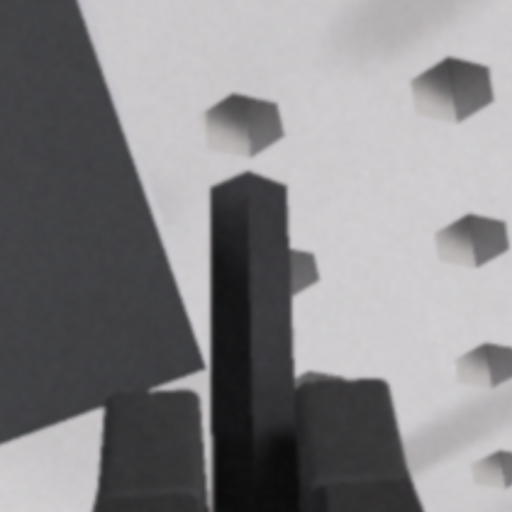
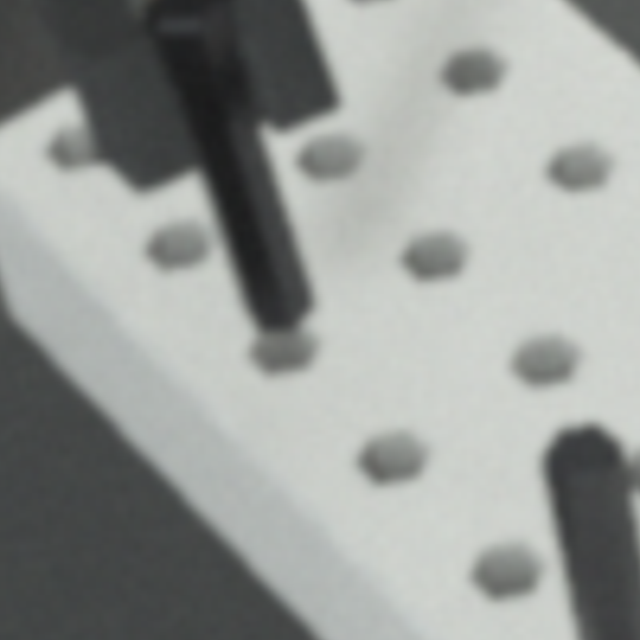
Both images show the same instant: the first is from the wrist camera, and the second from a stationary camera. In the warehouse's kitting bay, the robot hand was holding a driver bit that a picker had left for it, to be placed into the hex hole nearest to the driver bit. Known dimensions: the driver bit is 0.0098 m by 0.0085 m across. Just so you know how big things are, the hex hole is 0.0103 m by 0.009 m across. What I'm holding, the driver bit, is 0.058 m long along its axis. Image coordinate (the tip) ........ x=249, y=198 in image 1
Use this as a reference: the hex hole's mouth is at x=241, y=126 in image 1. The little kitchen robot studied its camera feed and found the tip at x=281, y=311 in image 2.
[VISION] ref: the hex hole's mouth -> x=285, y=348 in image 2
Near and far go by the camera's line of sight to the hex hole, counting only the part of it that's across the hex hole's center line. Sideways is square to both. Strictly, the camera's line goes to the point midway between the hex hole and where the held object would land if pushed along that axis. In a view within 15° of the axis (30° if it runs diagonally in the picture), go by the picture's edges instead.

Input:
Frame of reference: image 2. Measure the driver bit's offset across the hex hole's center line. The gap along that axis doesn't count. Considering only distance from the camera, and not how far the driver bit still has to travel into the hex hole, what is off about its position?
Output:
It is too close to the camera
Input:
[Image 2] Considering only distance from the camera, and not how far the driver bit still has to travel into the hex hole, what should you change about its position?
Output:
Move it farther from the camera
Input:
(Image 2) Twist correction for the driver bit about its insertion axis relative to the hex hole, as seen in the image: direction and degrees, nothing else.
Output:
counterclockwise 9°
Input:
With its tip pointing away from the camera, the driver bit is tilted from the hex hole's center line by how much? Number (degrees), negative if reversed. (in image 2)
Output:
0
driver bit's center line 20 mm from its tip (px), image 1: x=252, y=339
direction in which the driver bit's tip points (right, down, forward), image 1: [-0.05, -0.81, 0.58]
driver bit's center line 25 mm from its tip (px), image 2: x=239, y=182
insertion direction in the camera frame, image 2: [0.00, 0.71, 0.70]
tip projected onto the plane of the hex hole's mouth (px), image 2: x=293, y=357
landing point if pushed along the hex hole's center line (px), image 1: x=244, y=139
